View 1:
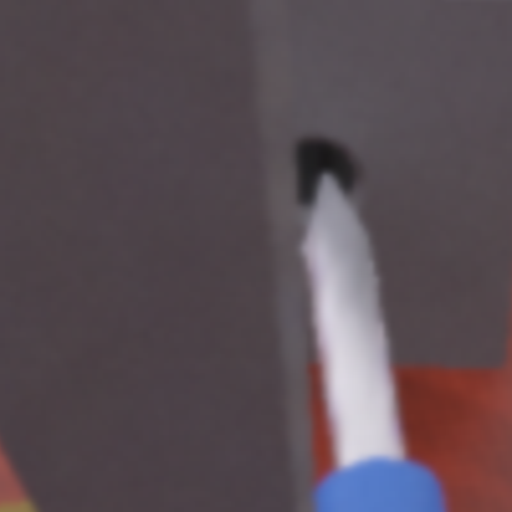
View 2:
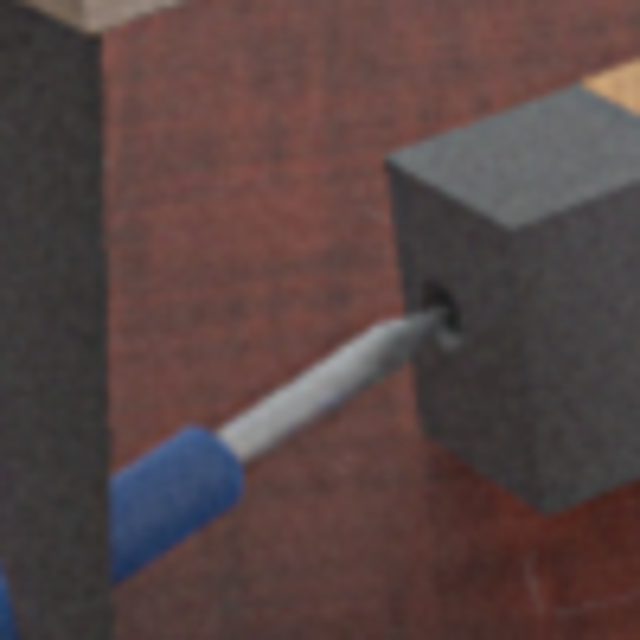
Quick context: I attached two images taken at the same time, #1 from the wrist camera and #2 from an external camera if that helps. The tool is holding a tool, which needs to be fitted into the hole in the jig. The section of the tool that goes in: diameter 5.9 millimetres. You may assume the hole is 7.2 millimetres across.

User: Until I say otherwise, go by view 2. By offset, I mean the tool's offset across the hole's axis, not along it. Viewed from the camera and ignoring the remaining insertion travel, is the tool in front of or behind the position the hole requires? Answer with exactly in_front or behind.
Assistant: in_front
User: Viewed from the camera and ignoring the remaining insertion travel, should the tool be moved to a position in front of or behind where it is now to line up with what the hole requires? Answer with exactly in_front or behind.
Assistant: behind
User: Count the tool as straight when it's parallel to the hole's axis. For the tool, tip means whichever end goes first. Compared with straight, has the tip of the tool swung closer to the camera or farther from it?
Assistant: farther
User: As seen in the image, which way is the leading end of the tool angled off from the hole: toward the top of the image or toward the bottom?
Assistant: top
